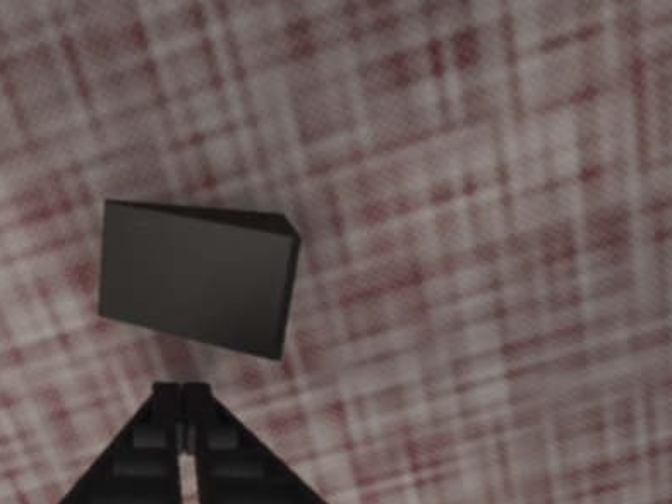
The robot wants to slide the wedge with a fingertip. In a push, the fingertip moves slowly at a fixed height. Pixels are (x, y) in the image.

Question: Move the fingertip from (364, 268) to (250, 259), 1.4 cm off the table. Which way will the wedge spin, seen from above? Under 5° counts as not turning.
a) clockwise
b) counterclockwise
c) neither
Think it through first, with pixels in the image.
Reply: In the image, it goes mostly left.
The center of mass is at (212, 275). Projected to the push's height, it's at (215, 284).
The push's line passes above the center of mass.
Pushing left, above the center of mass, turns it counterclockwise.
Answer: b
